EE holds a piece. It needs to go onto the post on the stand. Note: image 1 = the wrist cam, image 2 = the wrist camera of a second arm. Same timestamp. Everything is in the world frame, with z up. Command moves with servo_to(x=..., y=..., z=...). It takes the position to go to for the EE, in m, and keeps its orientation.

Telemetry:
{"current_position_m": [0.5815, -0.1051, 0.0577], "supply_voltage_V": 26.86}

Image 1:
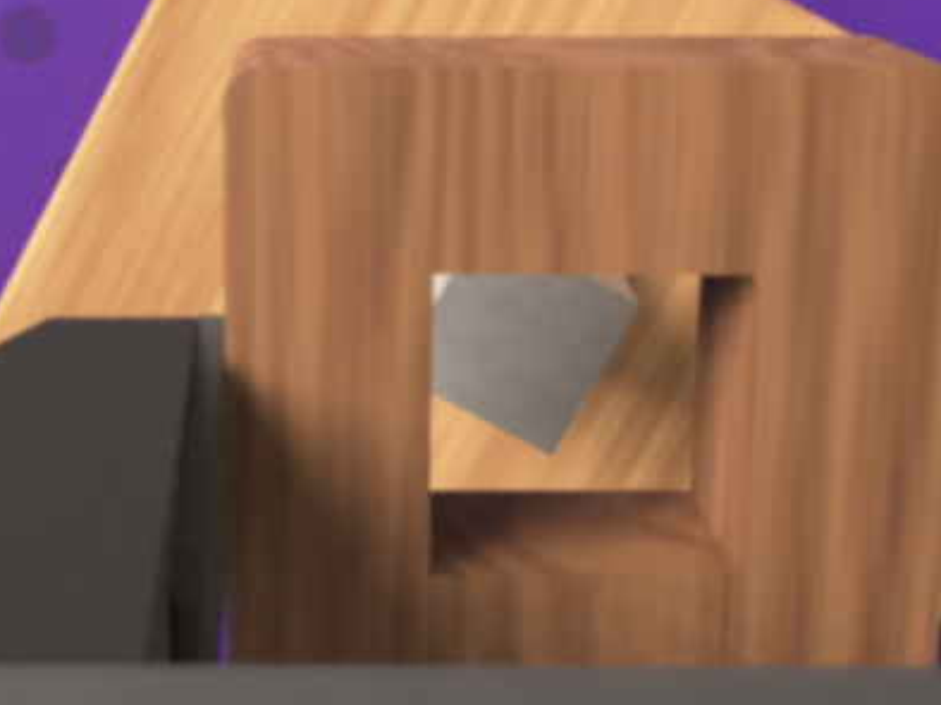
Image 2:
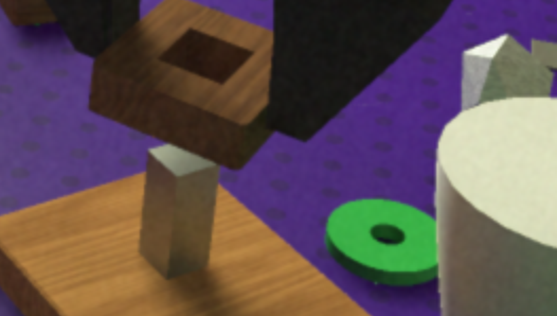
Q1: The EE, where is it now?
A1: [0.5815, -0.1051, 0.0577]
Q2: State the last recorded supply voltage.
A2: 26.86 V
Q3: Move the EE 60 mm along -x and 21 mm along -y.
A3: servo_to(x=0.5215, y=-0.1261, z=0.0577)
